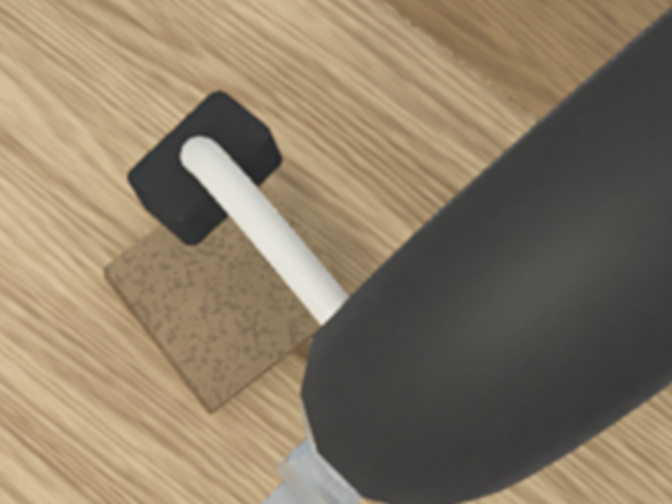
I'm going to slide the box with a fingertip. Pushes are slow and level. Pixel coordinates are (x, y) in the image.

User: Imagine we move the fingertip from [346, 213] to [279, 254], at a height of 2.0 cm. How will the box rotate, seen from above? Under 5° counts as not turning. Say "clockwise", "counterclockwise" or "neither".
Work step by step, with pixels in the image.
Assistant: In the image, it goes mostly left.
The center of mass is at [228, 287].
The push's line passes through the center of mass.
Pushing left, through the center of mass, slides it with almost no turn.
Answer: neither
